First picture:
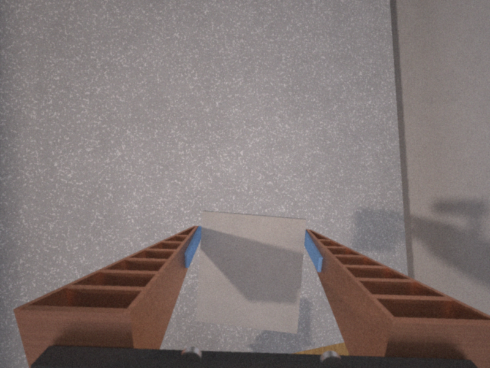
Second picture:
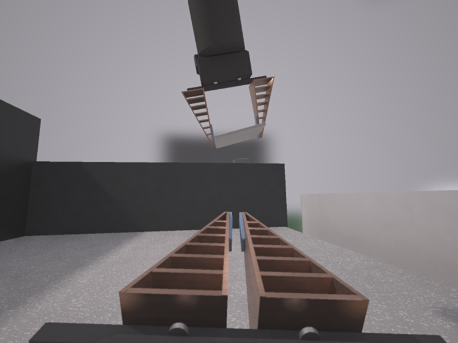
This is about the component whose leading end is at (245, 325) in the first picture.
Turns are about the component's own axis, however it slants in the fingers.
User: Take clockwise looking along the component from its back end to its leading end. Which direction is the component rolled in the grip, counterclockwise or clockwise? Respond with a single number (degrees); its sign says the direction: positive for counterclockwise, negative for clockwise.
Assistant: -5
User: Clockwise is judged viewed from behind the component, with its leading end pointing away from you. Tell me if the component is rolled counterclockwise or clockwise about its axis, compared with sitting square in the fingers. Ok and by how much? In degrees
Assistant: clockwise, 5 degrees
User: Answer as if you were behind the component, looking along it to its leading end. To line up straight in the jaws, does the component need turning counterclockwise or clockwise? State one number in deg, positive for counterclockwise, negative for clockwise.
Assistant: +5
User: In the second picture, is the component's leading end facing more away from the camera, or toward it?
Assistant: toward
